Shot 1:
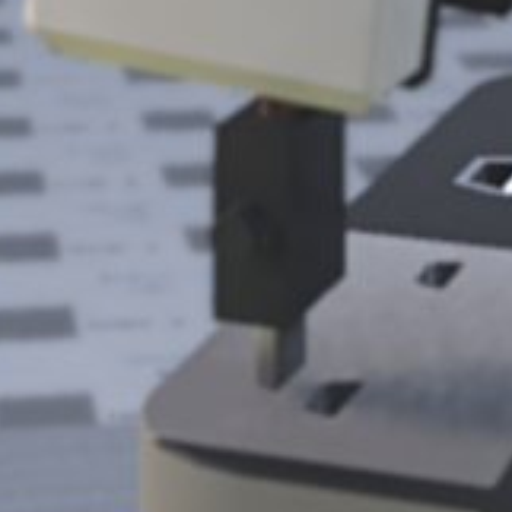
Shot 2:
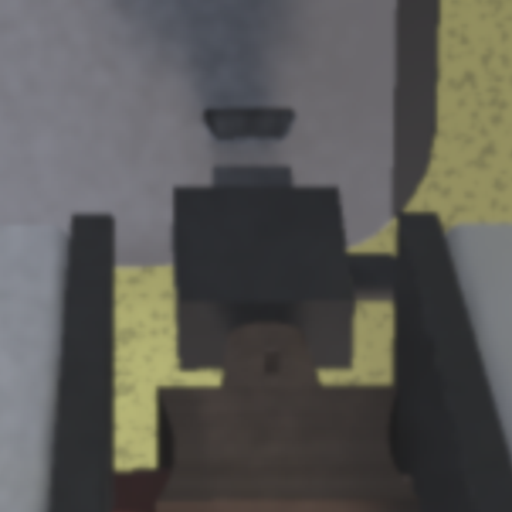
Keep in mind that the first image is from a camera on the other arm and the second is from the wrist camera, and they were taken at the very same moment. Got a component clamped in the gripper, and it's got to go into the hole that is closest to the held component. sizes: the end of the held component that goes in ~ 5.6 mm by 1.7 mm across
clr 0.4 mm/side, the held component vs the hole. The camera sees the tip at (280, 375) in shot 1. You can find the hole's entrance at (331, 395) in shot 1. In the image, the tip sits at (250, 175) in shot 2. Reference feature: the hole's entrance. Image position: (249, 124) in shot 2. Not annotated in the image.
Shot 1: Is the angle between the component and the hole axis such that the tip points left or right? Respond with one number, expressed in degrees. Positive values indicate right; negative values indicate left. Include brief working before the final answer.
Tip at (280, 375)
10 mm back along its center line: (281, 230)
If it were straight, that would be at (281, 230)
The difference has a component of 0.0 px left
At about 15.79 px/mm, that's 0.0 / 15.79 = 0.0 mm
Its tail end leans asin(0.0 / 10) = 0° that way
So: 0

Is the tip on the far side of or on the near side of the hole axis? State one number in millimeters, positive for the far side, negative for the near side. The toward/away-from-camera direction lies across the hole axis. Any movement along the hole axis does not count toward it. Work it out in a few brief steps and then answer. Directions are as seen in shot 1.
Shot 1: tip at (280, 375), hole at (331, 395)
Shot 2: tip at (250, 175), hole at (249, 124)
Let g be the gap along the axis, d the offset away from shot 1's camera, and s the offset to the right in shot 1
s ≈ -3.3 mm
In shot 1 it looks 1.3 mm out along the axis: 0.92 g + 0.39 d = 1.3
In shot 2 it looks -0.2 mm across the axis (right is positive): -0.97 d - 0.24 s = -0.2
Solving: g = 1.0 mm, d = 1.0 mm
So: 1.0

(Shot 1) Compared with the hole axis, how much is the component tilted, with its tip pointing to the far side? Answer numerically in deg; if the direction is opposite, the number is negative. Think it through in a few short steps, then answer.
Tip at (280, 375)
10 mm back along its center line: (281, 230)
If it were straight, that would be at (281, 230)
The difference has a component of 0.0 px to the near side
At about 5.07 px/mm, that's 0.0 / 5.07 = 0.0 mm
Its tail end leans asin(0.0 / 10) = 0° that way
So: 0

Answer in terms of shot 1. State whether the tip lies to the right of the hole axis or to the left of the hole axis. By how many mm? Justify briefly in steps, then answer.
Tip at (280, 375), hole at (331, 395)
Gap along the axis ≈ 0.9 mm
Pushed straight in, it lands at (280, 389)
Its miss has a component of 51.1 px left
Scale that way ≈ 15.5 px/mm
Offset = 51.1 / 15.5 = 3.3 mm
So: Left, 3.3 mm
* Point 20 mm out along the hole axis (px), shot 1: (334, 98)
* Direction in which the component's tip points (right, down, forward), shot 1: [0.00, 0.95, 0.32]
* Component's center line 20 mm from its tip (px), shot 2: (268, 356)
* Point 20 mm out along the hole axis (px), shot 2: (265, 297)
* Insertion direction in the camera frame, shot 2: [-0.01, -0.33, 0.94]
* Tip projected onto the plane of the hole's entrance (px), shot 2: (250, 168)

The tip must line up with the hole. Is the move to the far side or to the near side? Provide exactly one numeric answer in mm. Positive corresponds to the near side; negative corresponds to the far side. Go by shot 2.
3.5
